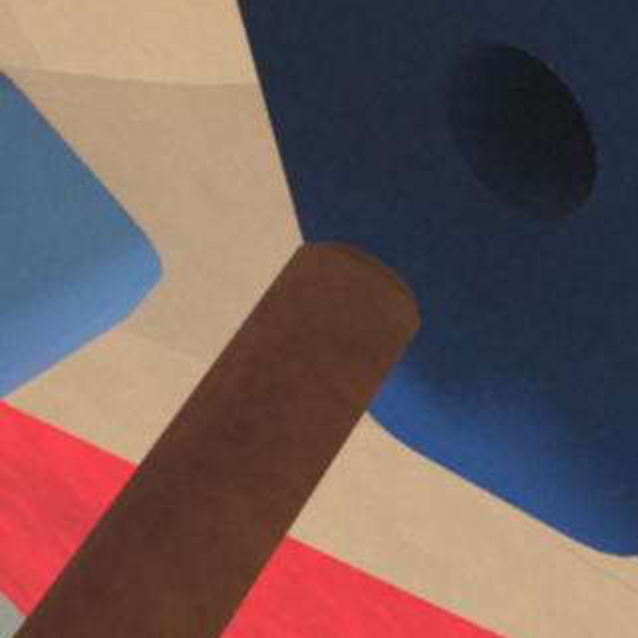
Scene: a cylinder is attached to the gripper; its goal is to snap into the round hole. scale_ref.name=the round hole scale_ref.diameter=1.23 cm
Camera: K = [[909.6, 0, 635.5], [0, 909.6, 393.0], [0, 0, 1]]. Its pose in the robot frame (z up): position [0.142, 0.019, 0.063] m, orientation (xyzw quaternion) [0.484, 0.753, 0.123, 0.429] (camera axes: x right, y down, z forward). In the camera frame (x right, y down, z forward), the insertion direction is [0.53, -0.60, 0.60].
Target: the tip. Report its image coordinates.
[369, 274]
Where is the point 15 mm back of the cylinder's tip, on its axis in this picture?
[247, 453]
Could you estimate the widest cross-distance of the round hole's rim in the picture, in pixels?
197 px
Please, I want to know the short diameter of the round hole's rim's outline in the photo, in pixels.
126 px
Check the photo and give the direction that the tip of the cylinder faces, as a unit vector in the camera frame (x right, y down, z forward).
[0.43, -0.83, 0.37]
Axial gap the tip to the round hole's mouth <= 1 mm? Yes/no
no
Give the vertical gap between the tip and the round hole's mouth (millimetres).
7 mm
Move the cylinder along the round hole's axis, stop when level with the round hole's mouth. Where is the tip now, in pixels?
[436, 224]
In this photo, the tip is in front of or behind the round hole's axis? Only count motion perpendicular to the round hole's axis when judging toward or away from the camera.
behind
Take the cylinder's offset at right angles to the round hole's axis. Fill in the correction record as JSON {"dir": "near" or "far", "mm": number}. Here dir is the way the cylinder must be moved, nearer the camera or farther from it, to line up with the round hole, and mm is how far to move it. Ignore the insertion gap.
{"dir": "near", "mm": 13}
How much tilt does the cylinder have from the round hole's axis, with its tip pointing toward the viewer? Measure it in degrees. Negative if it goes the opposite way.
9
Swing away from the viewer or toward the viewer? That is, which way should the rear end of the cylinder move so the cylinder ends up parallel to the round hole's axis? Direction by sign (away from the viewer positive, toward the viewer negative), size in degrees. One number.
-9
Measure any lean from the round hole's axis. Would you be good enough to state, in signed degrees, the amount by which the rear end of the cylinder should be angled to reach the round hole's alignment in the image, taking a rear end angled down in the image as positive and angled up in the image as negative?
-17°
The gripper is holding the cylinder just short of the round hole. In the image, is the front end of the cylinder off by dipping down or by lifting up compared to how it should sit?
up
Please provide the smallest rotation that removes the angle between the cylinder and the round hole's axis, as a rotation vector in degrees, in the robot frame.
[8, -18, 0]
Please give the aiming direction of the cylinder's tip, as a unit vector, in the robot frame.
[-0.30, -0.14, -0.94]
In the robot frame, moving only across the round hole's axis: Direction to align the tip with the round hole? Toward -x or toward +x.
-x
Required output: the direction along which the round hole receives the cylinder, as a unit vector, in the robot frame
[0.00, 0.00, -1.00]
